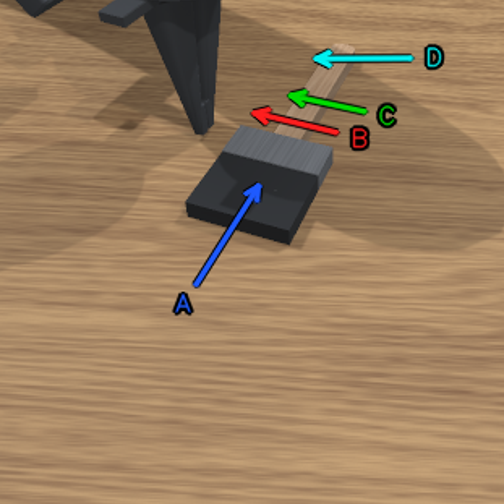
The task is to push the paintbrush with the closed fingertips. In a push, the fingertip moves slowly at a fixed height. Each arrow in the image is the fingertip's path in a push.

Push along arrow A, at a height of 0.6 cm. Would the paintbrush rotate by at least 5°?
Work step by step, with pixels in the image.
The push goes from [196, 284] to [258, 186].
In the image, it goes mostly up.
The center of mass is at [285, 146].
The push's line passes through the center of mass.
Pushing up, through the center of mass, slides it with almost no turn.
Answer: No
